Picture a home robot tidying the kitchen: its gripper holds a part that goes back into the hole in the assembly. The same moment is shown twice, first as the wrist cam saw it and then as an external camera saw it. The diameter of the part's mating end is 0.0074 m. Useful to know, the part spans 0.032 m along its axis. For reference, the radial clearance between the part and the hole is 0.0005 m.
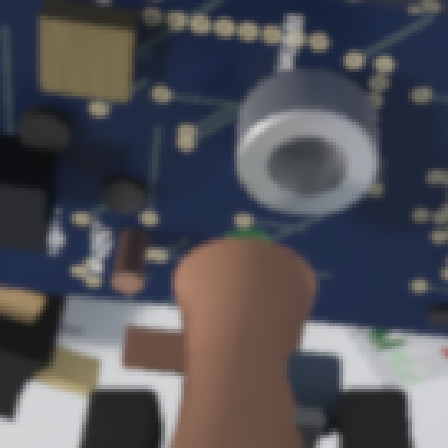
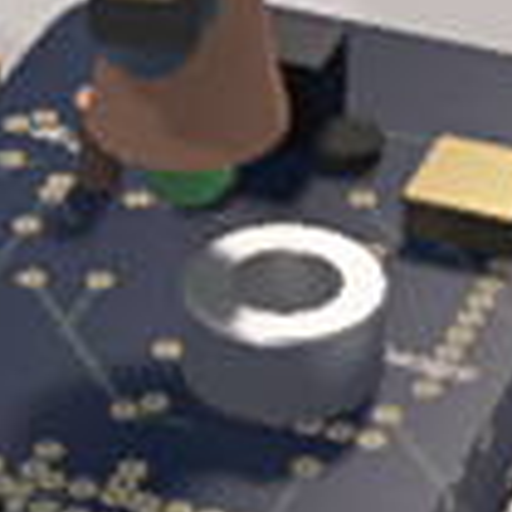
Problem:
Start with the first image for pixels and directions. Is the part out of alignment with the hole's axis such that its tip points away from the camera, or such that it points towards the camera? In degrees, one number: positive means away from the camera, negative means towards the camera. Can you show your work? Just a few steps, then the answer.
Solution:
If it were straight, the part would be seen about 47° from end-on
It's seen about 47° from end-on
Its rear end leans 47 - 47 = 0°
Answer: 0

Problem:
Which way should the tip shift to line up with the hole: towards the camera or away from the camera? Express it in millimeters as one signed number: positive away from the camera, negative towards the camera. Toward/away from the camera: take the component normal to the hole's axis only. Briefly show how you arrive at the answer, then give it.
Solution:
The first image: tip at (247, 243), hole at (307, 167)
The second image: tip at (186, 186), hole at (284, 281)
Let g be the gap along the axis, d the offset away from the first image's camera, and s the offset to the right in the first image
s ≈ -6.1 mm
In the first image it looks 8.0 mm out along the axis: 0.68 g + 0.73 d + 0.03 s = 8.0
In the second image it looks -7.2 mm across the axis (right is positive): -0.98 d - 0.22 s = -7.2
Solving: g = 2.7 mm, d = 8.7 mm
Answer: -8.7
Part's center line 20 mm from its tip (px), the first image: (239, 400)
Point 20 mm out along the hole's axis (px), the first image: (308, 320)
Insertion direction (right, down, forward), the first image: [0.00, -0.73, 0.69]
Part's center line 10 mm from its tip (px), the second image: (186, 68)
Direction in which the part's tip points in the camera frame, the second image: [-0.02, 0.89, 0.46]
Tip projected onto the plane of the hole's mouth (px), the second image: (186, 218)
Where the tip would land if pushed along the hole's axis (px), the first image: (248, 224)

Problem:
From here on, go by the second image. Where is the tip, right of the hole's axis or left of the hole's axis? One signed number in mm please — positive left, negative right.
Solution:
7.1

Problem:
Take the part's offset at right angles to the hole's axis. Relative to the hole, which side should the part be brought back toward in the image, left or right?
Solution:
Right
